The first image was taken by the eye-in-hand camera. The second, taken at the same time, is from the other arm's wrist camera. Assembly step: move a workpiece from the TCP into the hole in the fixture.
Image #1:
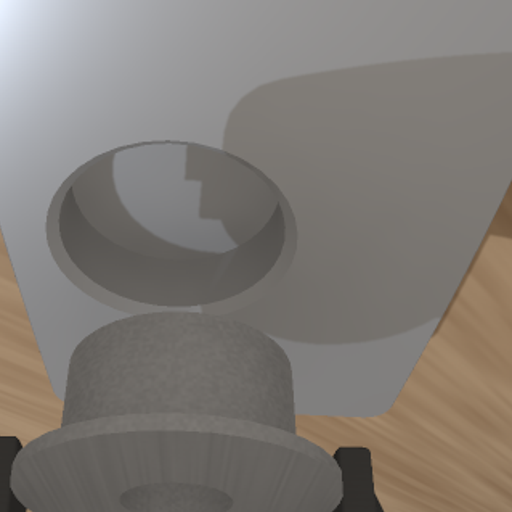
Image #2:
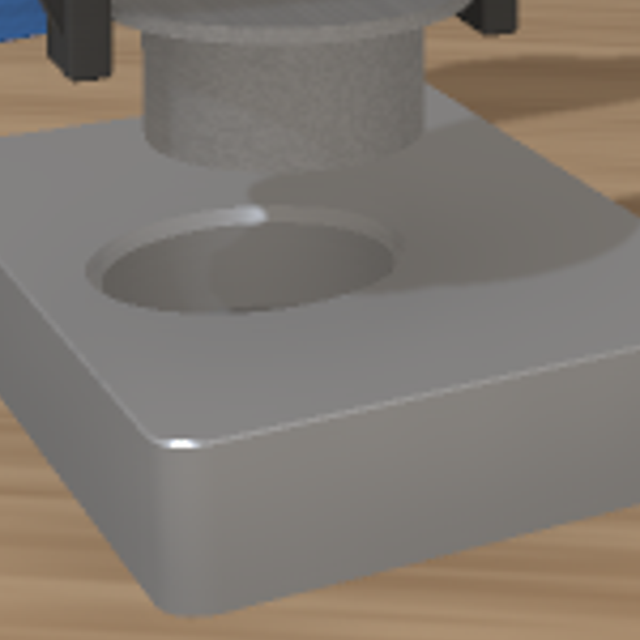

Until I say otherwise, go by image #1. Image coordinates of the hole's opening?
[170, 243]
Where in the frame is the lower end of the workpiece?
[180, 378]
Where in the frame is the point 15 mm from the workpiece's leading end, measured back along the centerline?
[177, 472]
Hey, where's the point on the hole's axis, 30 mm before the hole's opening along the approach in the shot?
[157, 410]
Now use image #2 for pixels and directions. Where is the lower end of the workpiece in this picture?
[286, 127]
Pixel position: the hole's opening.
[249, 256]
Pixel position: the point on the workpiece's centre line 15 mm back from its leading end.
[285, 11]
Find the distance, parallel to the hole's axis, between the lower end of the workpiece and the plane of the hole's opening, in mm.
19.4 mm
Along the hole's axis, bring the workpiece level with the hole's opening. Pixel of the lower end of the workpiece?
[292, 274]
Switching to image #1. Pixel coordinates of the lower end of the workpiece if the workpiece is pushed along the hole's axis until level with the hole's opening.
[185, 281]
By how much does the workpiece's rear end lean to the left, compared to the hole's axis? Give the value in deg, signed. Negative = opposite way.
-1
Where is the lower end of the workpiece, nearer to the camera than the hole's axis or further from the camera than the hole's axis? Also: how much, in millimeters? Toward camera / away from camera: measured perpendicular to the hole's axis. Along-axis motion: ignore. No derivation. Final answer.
further, 8.9 mm
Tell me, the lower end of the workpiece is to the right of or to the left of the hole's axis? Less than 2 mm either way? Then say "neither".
right
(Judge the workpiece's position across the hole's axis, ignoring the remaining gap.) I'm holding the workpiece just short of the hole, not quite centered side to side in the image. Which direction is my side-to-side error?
Rightward.
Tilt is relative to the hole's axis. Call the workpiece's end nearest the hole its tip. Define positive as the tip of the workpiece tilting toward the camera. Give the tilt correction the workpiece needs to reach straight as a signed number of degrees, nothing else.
-2
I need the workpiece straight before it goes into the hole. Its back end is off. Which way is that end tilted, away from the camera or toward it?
Away from the camera.
